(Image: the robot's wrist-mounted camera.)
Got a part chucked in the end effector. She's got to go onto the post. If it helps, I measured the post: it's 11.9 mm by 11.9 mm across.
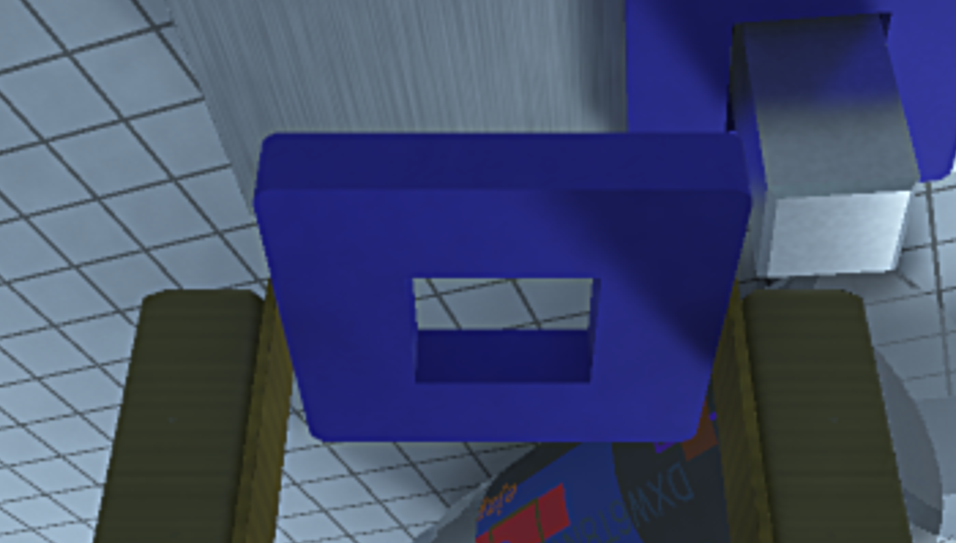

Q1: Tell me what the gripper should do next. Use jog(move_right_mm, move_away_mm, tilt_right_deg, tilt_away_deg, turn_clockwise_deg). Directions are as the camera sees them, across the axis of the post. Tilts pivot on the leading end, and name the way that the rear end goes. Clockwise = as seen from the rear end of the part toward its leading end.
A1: jog(26.3, 9.6, 0, 0, -5)
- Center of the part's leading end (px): (502, 276)
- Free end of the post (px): (835, 236)
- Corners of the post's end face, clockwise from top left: (777, 198), (910, 190), (889, 270), (767, 277)
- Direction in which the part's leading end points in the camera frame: [0.00, -0.82, 0.58]
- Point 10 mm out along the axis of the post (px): (855, 335)
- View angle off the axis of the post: 52°
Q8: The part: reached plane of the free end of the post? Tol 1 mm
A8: No
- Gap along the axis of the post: 8.0 mm
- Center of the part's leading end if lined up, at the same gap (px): (851, 314)
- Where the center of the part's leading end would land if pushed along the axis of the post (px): (502, 197)
